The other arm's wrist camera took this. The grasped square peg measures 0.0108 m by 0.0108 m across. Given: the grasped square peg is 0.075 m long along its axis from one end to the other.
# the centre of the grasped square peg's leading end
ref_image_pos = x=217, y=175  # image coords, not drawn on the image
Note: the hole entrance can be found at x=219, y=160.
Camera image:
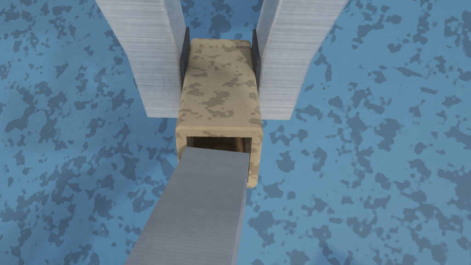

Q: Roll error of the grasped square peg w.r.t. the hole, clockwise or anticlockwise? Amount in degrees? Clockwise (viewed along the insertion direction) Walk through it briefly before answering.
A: Across its tip, its midline runs from x=191, y=172 to x=244, y=177
Matched to the hole, that would run from x=191, y=172 to x=244, y=177
So it's rolled about 0°
Answer: 0 deg

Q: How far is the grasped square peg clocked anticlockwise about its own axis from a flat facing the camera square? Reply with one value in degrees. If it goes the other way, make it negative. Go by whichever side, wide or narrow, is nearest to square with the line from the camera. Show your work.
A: Across its tip, its midline runs from x=191, y=172 to x=244, y=177
Square to the camera, that would run from x=191, y=167 to x=243, y=182
So it's rolled about 13° anticlockwise
Answer: 13

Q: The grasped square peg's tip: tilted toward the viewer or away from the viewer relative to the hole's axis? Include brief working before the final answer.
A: If it were straight, the grasped square peg would be seen about 46° from end-on
It's seen about 34° from end-on
Its tail end leans 46 - 34 = 12° toward the viewer, so its tip points away from the viewer
Answer: Away

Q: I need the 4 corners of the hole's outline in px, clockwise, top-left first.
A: x=186, y=136, x=252, y=137, x=247, y=182, x=189, y=182

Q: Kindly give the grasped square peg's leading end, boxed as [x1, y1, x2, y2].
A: [191, 148, 246, 200]

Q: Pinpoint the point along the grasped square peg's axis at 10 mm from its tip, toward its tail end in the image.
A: x=206, y=210

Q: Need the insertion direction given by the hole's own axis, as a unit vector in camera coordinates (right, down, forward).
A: [-0.03, -0.63, 0.78]

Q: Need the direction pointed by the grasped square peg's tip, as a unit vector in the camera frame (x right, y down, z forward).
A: [0.11, -0.43, 0.90]

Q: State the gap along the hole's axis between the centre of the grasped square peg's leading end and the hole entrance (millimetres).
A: 3.7

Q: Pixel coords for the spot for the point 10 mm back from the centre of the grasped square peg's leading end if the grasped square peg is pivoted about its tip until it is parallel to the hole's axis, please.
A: x=216, y=221

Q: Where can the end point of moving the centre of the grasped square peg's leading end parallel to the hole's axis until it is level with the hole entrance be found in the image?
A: x=217, y=160

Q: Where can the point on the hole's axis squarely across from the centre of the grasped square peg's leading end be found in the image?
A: x=218, y=175

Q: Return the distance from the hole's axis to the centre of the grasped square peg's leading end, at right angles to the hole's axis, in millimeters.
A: 0.2
